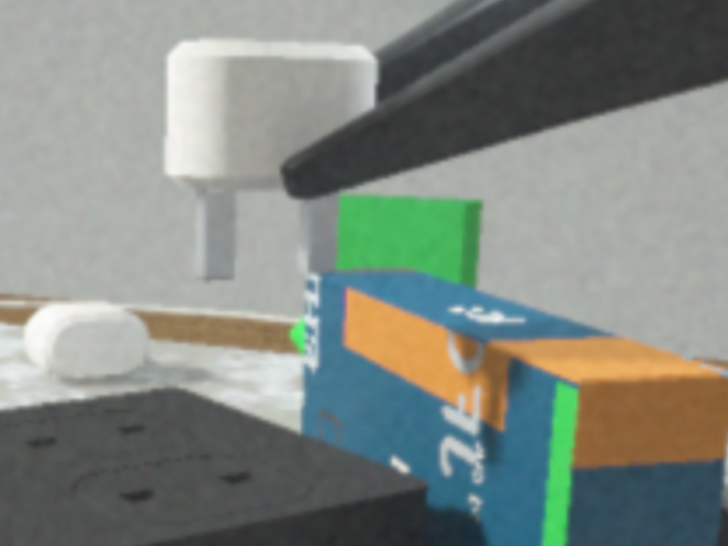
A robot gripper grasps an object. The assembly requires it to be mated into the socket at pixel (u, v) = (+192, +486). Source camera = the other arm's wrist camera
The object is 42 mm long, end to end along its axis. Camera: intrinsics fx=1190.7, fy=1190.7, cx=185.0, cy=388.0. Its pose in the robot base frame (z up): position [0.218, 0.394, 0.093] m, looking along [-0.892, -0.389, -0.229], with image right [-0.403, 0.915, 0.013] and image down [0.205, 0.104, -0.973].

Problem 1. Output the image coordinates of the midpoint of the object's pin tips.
(266, 276)
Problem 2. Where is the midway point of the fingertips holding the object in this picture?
(249, 178)
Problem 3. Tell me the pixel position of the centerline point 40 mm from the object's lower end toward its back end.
(273, 56)
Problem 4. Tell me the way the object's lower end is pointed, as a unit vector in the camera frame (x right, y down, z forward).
[-0.01, 0.97, 0.23]
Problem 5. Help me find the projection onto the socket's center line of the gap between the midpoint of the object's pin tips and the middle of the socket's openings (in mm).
39 mm
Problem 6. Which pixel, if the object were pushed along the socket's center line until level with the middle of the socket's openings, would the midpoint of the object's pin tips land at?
(261, 474)
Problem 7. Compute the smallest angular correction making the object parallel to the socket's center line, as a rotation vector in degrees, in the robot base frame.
[0, 0, 0]
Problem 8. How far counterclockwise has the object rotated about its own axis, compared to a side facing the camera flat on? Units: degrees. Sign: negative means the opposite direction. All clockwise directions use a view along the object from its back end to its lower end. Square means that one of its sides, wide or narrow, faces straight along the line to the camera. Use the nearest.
29
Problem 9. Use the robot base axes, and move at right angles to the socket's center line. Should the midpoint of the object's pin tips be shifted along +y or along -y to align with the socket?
-y
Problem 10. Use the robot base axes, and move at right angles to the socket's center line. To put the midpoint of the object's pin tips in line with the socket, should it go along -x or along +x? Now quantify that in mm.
+x, 13 mm
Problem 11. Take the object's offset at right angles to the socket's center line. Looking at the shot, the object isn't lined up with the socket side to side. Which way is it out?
Right
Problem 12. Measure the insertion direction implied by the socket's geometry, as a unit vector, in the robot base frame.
[0.00, 0.00, -1.00]
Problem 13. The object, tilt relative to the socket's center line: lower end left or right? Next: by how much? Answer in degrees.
0 deg
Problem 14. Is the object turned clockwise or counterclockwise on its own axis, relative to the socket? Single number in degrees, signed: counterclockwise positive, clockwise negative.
-7
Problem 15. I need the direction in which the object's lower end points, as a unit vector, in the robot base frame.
[0.00, 0.00, -1.00]
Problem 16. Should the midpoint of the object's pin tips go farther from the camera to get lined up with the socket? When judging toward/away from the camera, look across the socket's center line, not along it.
No
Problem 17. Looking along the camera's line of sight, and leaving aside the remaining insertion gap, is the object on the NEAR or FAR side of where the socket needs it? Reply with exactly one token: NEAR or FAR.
FAR
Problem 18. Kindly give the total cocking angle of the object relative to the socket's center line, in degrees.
0 deg
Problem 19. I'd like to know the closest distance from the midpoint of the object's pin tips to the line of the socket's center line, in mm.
16 mm
